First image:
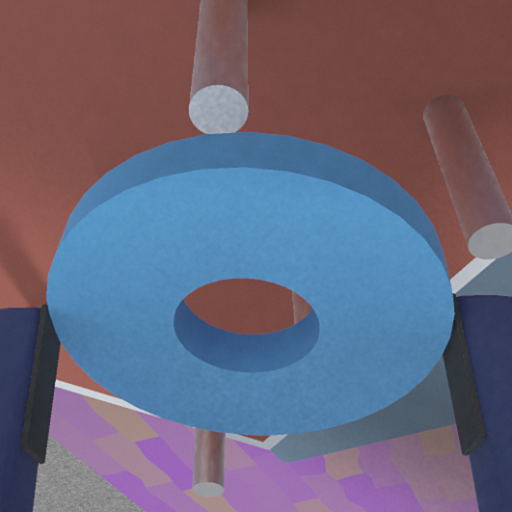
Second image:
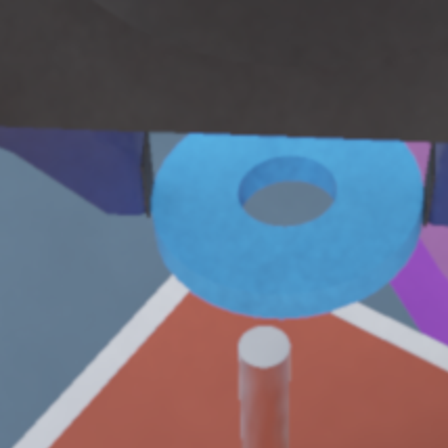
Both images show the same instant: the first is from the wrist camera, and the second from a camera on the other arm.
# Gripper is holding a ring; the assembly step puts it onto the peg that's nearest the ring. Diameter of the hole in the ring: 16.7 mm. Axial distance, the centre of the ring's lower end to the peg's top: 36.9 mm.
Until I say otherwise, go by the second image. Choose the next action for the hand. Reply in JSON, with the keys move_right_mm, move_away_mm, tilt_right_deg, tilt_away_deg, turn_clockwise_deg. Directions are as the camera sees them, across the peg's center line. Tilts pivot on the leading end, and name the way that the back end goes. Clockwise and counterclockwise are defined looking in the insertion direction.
{"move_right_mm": -4.5, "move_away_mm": 1.8, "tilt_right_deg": 3, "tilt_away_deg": -1, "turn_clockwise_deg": 0}
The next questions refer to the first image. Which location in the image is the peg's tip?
[218, 111]
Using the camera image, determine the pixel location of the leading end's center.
[248, 290]
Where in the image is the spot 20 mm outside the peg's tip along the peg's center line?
[214, 191]
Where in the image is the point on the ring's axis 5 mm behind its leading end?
[246, 322]
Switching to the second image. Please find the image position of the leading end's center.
[289, 215]
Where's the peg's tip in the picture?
[264, 346]
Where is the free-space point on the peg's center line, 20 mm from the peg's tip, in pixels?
[263, 274]
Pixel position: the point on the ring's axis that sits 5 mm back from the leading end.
[287, 194]
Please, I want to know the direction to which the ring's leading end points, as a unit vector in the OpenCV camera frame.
[0.02, 0.80, 0.60]
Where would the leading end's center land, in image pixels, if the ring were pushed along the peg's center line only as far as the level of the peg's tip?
[288, 353]
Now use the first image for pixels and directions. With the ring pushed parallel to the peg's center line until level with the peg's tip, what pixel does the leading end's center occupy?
[247, 119]
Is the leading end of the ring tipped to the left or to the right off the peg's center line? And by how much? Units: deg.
3 degrees right
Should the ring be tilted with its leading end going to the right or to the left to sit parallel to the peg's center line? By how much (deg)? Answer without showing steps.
3 degrees left
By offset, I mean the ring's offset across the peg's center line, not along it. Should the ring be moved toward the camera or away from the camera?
toward the camera
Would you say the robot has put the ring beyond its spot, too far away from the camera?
Yes
